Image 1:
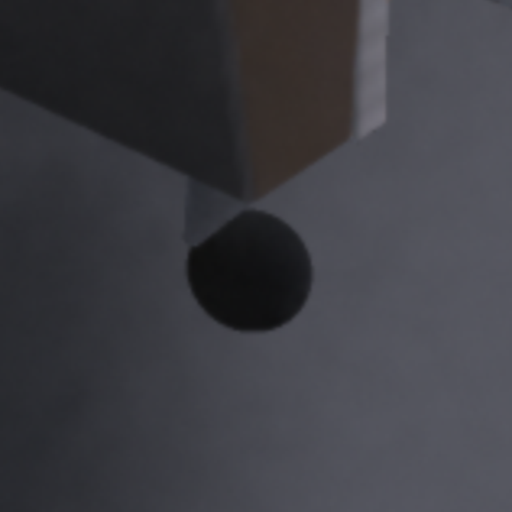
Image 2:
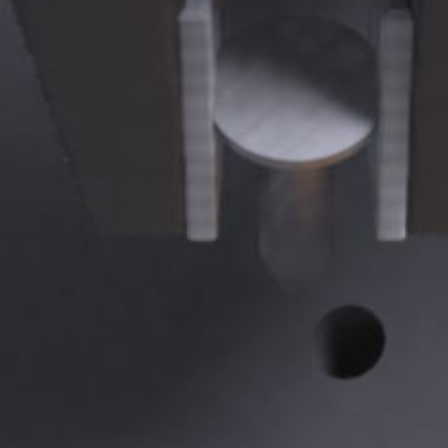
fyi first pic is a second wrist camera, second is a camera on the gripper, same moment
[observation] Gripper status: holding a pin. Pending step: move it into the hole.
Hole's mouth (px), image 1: (249, 270)
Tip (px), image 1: (191, 239)
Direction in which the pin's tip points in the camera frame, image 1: [-0.34, 0.59, 0.73]
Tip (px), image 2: (296, 300)
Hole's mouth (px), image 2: (347, 341)
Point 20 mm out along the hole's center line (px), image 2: (268, 256)
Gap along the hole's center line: 4.5 mm
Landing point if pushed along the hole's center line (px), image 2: (312, 317)
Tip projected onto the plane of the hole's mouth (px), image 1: (173, 266)

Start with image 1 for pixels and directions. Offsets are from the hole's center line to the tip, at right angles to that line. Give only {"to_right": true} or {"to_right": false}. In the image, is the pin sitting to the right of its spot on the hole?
{"to_right": false}

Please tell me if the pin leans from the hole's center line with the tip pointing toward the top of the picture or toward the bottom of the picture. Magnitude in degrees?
19.2° down

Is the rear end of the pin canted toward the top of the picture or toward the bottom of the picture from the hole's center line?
Up

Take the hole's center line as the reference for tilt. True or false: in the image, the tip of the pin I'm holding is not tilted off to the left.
False

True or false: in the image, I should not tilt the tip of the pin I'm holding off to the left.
True
